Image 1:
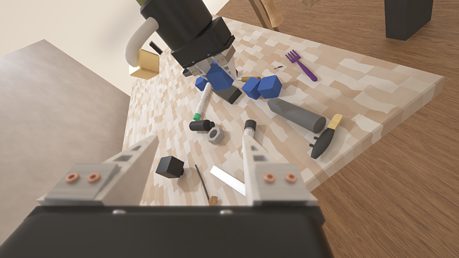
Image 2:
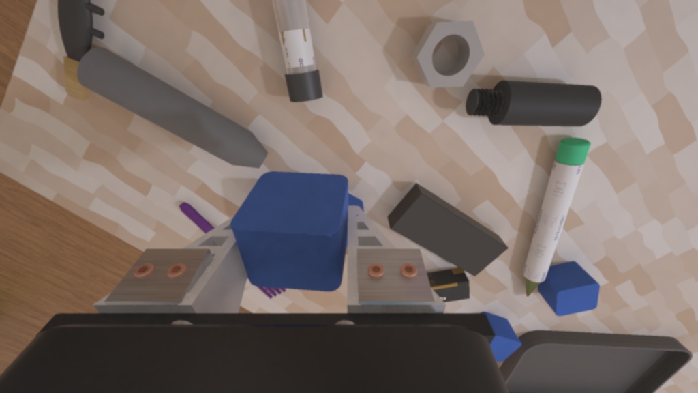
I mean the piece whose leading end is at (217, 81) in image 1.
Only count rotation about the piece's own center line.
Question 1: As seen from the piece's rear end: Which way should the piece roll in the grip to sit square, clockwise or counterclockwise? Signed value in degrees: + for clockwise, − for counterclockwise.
5

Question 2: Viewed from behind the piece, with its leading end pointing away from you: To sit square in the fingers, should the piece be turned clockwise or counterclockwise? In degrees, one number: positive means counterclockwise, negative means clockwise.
-5

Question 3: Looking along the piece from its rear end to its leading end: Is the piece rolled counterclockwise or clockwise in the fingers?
counterclockwise
